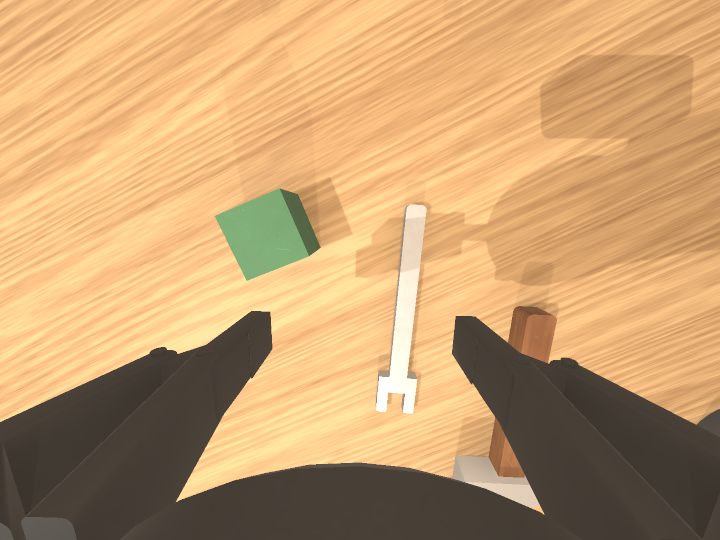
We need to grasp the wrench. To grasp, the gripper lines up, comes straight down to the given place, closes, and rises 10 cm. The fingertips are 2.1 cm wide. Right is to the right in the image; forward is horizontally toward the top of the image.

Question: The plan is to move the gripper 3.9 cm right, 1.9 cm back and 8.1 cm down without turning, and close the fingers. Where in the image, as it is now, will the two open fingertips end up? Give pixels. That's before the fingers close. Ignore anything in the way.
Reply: [354, 310] and [466, 312]

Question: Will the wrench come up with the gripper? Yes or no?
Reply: Yes
